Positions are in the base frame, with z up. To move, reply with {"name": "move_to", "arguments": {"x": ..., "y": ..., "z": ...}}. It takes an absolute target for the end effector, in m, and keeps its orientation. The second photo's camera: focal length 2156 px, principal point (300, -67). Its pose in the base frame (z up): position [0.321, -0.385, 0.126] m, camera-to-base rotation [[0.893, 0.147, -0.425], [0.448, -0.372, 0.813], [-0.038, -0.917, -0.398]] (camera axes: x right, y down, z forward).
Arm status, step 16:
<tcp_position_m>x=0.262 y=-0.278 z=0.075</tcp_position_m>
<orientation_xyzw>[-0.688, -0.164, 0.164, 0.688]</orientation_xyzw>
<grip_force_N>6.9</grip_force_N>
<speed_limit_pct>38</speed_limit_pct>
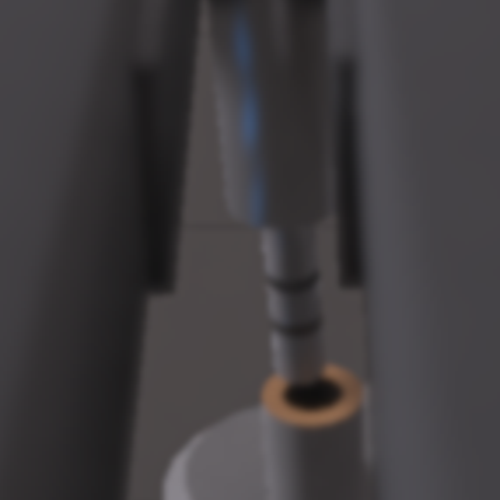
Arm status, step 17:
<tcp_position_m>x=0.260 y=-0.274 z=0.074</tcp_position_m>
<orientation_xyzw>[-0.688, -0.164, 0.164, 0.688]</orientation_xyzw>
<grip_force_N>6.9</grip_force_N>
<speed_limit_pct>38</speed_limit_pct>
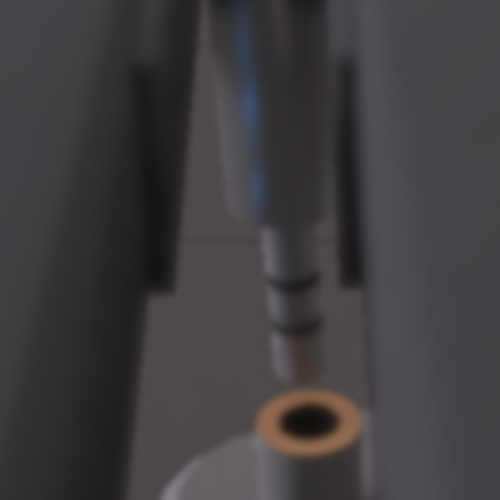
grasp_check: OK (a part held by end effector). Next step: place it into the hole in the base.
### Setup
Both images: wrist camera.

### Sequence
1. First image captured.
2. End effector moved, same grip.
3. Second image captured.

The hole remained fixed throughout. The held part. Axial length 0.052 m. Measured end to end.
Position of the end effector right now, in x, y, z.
x=0.260 y=-0.274 z=0.074
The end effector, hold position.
{"name": "move_to", "arguments": {"x": 0.260, "y": -0.274, "z": 0.074}}
